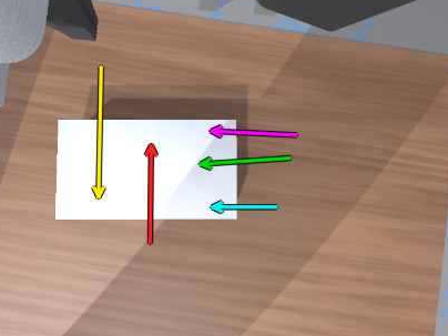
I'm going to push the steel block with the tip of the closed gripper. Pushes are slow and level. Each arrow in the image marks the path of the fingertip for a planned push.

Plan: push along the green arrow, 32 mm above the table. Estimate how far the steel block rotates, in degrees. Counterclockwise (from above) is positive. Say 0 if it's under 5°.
0
